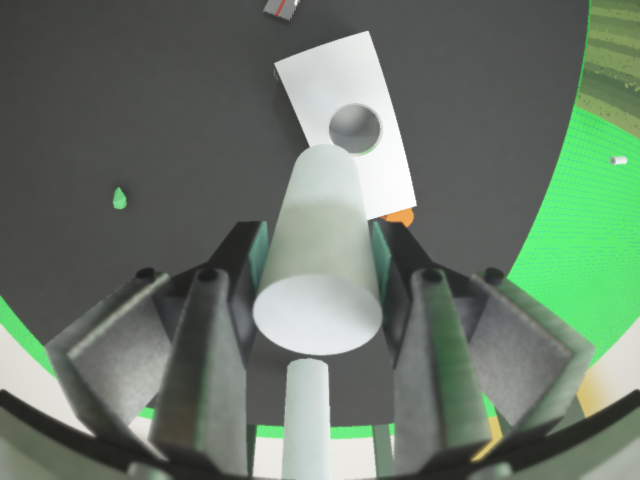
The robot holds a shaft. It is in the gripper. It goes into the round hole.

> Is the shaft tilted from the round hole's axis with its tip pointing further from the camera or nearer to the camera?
Further
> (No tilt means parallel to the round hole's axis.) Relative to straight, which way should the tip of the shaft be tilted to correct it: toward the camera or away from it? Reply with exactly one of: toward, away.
toward
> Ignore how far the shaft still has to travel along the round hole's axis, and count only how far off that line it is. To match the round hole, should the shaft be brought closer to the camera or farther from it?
Closer
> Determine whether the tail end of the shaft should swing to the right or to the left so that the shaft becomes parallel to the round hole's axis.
Right
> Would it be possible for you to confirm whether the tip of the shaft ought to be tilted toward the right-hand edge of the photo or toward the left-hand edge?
It ought to be tilted toward the left-hand edge.
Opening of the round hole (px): [355, 130]
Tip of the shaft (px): [325, 174]
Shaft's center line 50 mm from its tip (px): [322, 234]
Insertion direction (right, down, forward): [-0.01, -0.61, 0.79]
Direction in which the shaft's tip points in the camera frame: [0.04, -0.59, 0.81]
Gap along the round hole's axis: 48 mm
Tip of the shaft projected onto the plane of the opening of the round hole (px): [323, 142]
